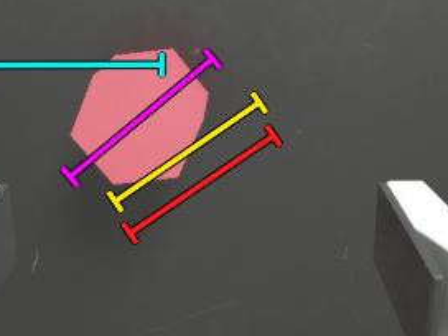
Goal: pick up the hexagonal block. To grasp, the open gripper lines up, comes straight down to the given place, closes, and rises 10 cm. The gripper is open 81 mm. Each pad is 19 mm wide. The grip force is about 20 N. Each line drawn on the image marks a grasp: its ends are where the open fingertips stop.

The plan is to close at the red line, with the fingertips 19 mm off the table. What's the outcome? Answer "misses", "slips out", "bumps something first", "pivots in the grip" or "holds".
misses
